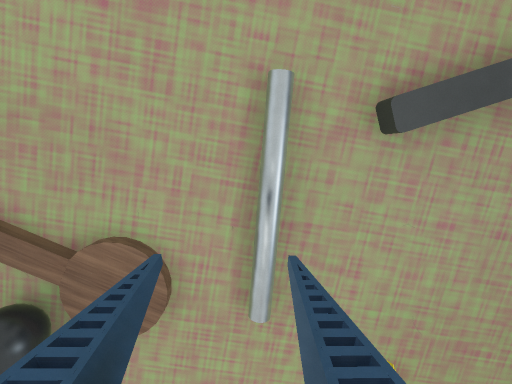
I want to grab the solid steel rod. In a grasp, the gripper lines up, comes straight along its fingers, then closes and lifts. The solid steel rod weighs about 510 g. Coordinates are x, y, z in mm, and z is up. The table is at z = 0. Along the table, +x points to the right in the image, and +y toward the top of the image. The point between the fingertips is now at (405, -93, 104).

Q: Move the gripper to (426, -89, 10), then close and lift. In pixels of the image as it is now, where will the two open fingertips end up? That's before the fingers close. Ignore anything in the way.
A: (225, 205) and (295, 206)

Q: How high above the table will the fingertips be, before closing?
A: 10 mm

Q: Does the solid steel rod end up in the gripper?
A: Yes
